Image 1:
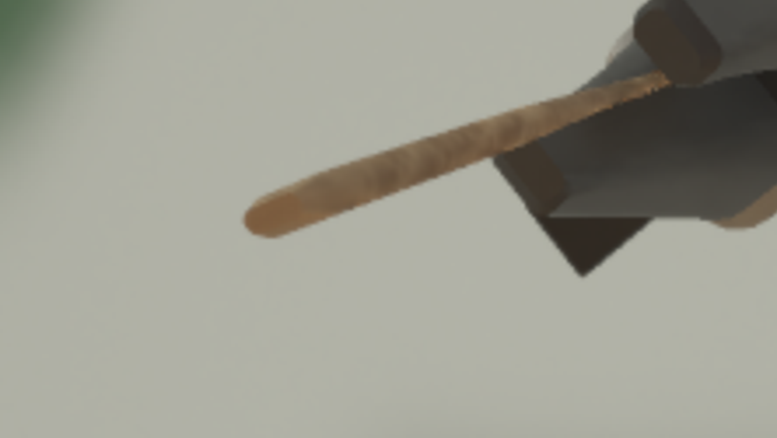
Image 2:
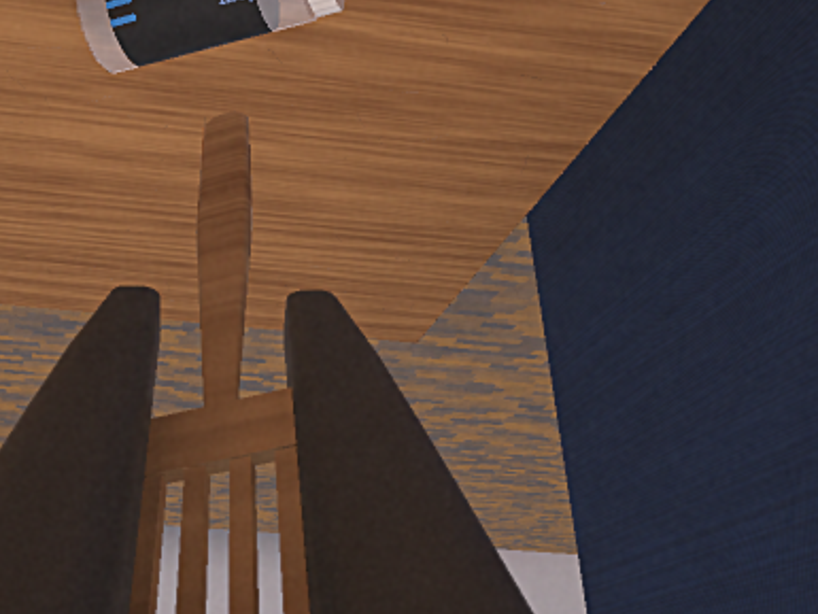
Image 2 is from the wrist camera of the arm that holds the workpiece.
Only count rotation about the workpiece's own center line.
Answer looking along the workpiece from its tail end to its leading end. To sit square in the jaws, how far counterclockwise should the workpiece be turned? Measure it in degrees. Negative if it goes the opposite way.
-18
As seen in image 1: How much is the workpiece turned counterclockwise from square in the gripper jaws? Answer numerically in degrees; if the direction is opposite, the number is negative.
-18
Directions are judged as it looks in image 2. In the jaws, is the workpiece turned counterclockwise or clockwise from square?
counterclockwise
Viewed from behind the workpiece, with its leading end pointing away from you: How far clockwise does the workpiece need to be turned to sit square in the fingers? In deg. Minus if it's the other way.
18
